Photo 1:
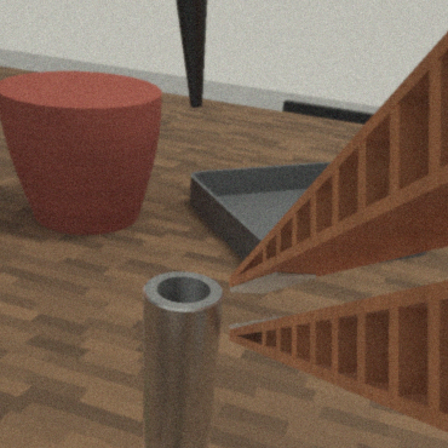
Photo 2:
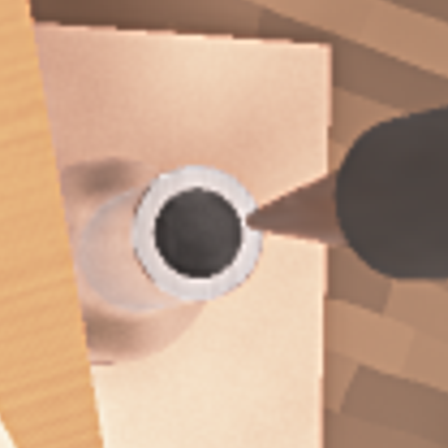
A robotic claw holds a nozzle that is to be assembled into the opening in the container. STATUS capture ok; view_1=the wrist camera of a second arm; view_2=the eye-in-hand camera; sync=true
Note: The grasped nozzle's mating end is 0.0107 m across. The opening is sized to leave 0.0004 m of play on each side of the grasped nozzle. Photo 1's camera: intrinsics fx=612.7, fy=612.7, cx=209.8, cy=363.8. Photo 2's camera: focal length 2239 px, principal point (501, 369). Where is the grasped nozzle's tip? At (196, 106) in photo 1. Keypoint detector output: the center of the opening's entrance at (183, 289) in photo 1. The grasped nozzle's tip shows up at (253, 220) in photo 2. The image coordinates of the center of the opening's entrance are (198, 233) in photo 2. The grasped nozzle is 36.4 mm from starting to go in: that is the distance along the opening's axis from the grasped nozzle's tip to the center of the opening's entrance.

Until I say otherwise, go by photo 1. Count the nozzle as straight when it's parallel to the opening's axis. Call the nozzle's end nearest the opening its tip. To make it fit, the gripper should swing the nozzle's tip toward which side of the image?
Left
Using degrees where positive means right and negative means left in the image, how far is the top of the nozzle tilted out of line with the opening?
-6°
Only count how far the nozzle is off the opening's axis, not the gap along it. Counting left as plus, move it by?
0.8 mm
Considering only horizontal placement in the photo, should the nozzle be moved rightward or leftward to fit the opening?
It should be moved leftward.
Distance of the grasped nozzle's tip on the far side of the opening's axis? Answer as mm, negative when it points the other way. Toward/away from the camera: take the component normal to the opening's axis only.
+0.7
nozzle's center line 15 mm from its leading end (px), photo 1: (192, 8)
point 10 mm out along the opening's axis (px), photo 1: (185, 245)
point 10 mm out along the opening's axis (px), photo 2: (214, 228)
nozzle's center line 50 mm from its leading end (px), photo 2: (425, 196)
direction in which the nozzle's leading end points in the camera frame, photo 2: [-0.41, -0.02, 0.91]
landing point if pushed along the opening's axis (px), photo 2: (192, 239)
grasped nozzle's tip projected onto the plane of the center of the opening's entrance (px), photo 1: (187, 287)
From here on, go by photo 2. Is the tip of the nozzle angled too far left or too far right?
Too far left
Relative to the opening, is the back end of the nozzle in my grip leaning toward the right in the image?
Yes
